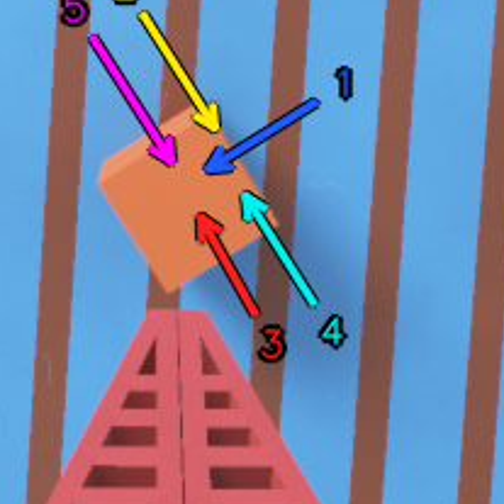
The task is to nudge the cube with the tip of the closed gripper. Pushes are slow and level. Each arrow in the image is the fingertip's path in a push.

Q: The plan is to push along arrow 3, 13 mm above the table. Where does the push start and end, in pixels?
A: From [255, 313] to [200, 217]

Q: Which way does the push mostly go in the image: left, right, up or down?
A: up

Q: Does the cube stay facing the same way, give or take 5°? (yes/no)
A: yes
